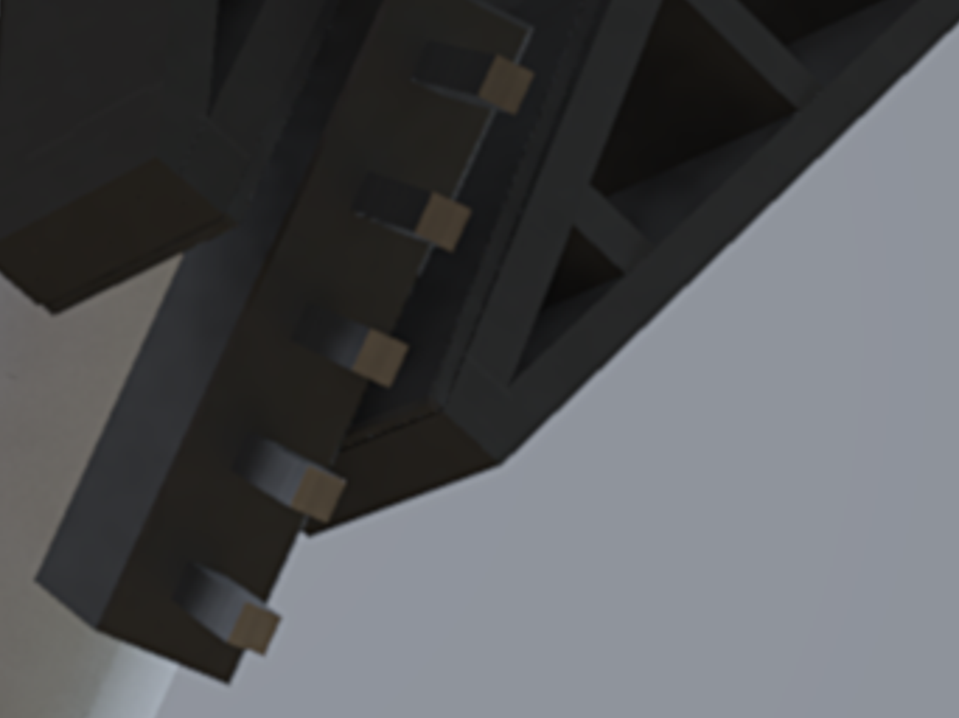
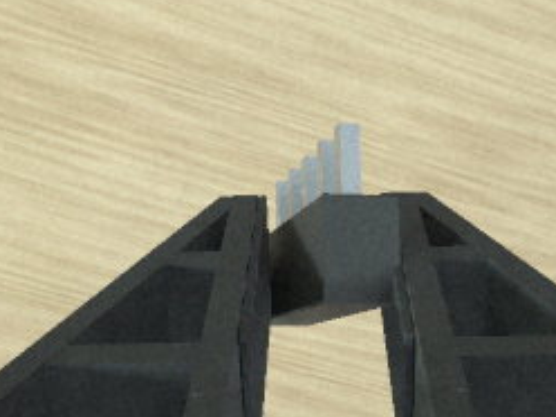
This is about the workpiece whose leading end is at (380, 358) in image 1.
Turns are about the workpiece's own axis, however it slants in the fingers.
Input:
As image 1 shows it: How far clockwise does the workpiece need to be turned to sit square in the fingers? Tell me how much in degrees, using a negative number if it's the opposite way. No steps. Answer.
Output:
16
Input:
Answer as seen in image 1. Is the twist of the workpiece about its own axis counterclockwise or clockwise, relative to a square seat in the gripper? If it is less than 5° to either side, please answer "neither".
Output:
Counterclockwise
